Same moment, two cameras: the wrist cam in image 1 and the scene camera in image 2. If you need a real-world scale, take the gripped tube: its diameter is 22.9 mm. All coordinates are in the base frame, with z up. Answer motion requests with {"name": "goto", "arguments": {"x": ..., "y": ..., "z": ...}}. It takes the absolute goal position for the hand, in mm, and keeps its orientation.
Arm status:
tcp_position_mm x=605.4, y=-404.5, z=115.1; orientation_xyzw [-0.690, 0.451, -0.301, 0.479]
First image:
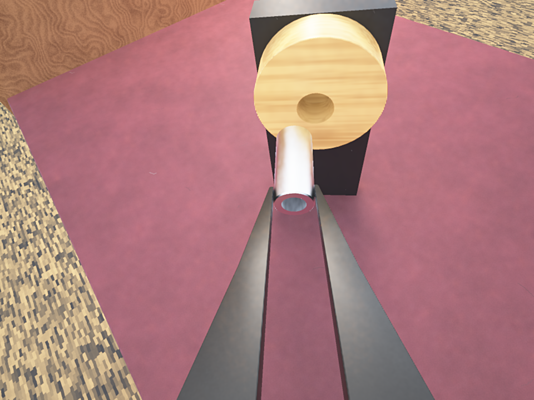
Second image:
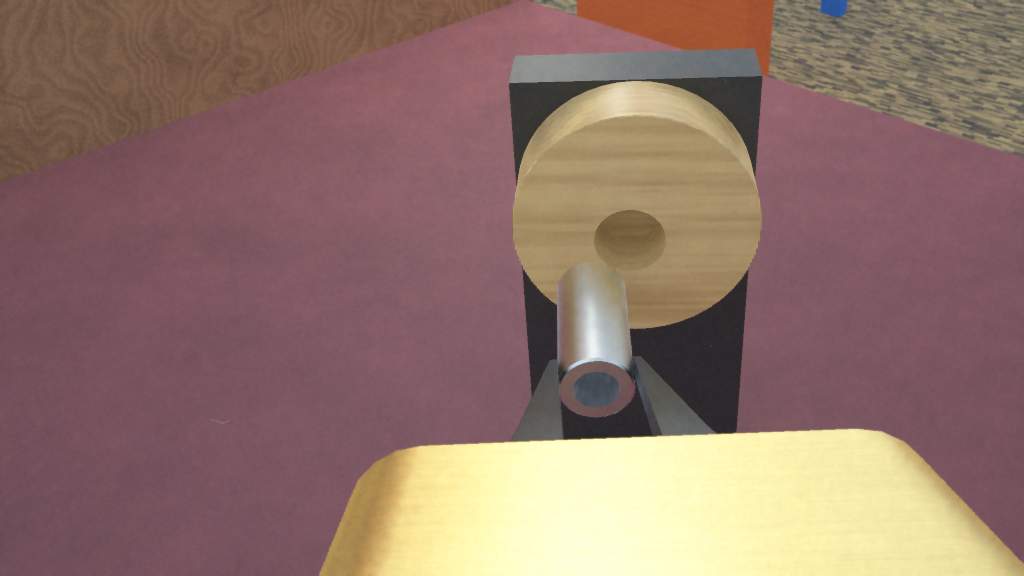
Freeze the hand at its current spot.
{"name": "goto", "arguments": {"x": 605.4, "y": -404.5, "z": 115.1}}
